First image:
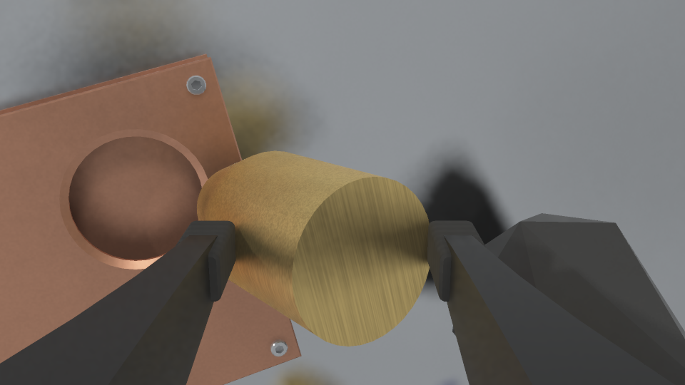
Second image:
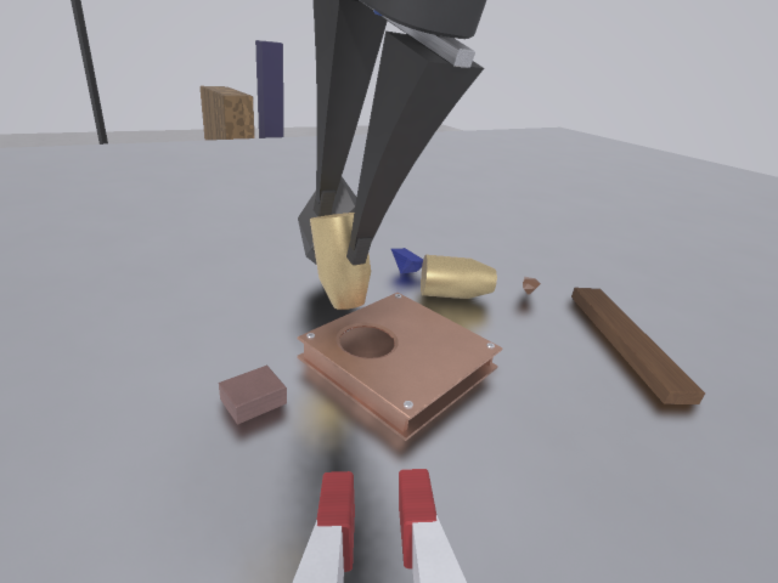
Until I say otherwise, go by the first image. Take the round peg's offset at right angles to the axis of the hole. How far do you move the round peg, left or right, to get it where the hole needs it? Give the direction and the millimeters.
22.9 mm left
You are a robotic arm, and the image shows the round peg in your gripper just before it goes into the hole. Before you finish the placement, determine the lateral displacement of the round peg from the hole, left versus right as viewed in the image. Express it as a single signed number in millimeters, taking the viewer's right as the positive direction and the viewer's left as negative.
+22.9 mm
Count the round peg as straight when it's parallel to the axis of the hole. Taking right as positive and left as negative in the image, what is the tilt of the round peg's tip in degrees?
-20°
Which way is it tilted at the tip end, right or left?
left
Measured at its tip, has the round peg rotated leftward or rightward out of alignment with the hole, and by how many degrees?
Leftward, 20°
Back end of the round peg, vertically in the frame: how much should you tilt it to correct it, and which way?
2°, down
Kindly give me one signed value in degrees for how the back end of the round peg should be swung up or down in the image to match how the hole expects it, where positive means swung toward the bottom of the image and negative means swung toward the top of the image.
+2°
